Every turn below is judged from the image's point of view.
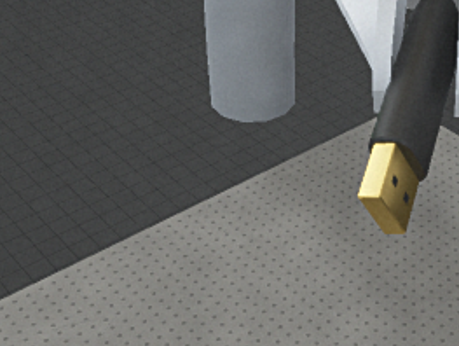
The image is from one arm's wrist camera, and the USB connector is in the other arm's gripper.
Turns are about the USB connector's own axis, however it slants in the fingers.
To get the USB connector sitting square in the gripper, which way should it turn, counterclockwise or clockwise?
Clockwise
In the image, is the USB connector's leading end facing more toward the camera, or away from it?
Toward
